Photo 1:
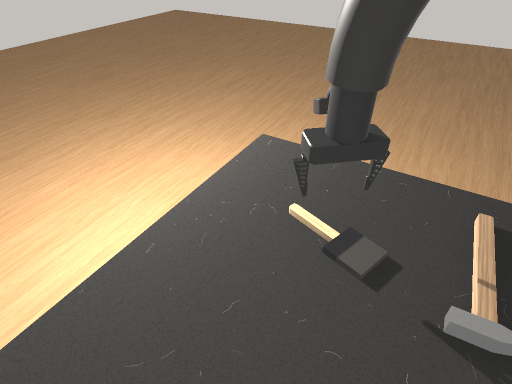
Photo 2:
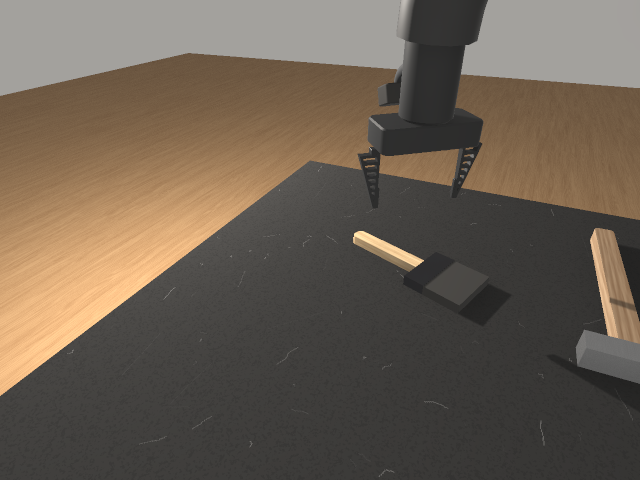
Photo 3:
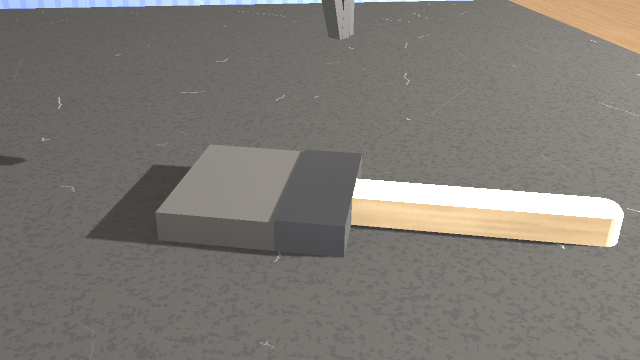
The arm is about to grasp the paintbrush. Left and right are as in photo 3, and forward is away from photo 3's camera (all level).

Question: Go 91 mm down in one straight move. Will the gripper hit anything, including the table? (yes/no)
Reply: yes
